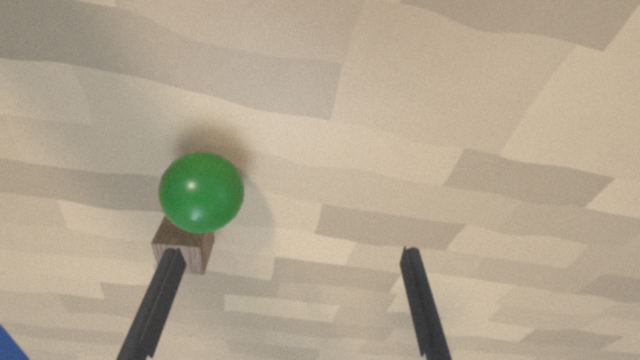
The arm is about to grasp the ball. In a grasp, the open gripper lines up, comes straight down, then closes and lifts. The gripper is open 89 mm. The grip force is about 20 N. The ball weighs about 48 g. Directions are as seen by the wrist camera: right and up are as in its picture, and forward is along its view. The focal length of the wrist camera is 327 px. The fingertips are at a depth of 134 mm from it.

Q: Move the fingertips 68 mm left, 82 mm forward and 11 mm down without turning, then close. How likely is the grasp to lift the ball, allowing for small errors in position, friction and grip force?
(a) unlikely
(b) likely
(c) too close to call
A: a

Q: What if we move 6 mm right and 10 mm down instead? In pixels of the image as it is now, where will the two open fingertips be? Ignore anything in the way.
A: (198, 279) and (416, 279)
